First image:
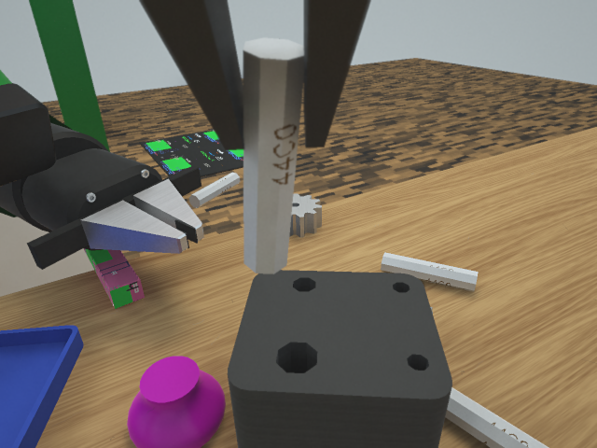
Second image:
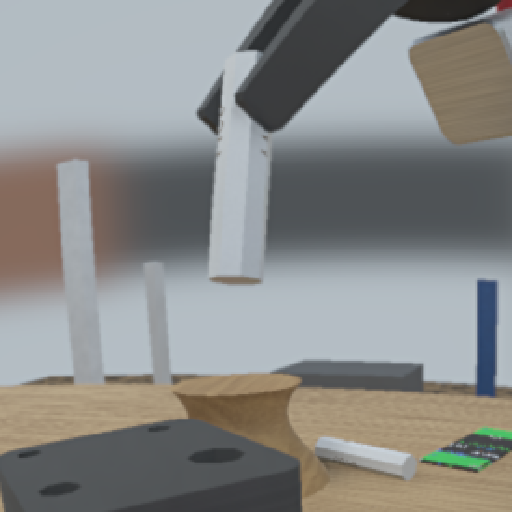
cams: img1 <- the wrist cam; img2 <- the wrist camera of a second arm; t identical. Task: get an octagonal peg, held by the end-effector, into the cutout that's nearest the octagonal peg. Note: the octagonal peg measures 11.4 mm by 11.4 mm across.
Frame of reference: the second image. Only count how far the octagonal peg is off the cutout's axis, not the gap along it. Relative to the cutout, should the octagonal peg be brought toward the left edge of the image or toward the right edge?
It should be brought toward the left edge.
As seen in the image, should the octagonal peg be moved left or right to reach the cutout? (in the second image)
Left
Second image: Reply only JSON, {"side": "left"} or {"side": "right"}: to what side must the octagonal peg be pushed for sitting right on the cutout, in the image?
{"side": "left"}
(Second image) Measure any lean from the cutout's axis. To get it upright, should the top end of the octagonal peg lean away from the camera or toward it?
toward
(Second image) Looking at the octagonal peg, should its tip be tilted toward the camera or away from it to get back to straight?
away
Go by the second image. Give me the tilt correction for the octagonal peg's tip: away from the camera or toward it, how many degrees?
Away from the camera, 11°
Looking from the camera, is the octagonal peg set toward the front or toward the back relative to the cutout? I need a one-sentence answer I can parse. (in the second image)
It is set toward the front.
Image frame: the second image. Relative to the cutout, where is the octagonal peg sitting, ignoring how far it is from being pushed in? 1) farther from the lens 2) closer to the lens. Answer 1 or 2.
2
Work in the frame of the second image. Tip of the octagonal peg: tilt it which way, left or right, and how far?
7° to the right
